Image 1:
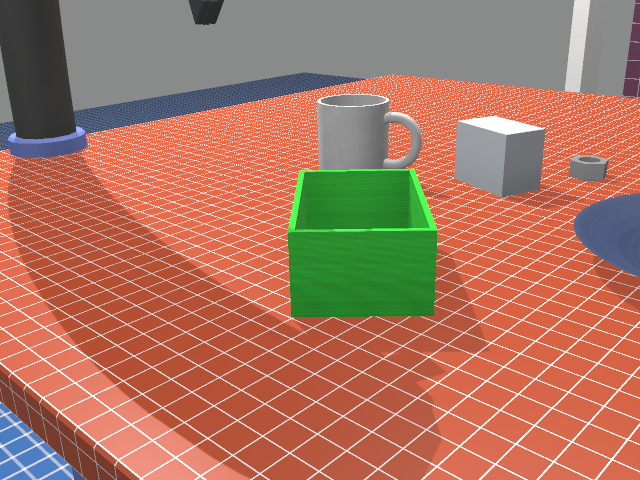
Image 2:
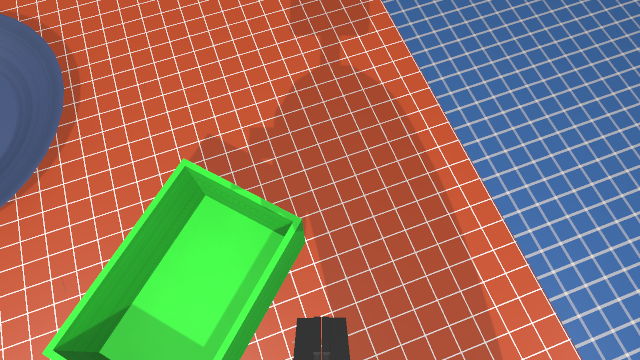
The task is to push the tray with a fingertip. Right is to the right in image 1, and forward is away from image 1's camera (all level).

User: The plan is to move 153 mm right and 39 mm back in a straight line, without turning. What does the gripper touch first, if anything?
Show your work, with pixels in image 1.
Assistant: Path of the gripper's tip: (209, 13) to (476, 11)
Height above the table: 174 mm to 174 mm
Nothing is in the way.
Answer: Nothing
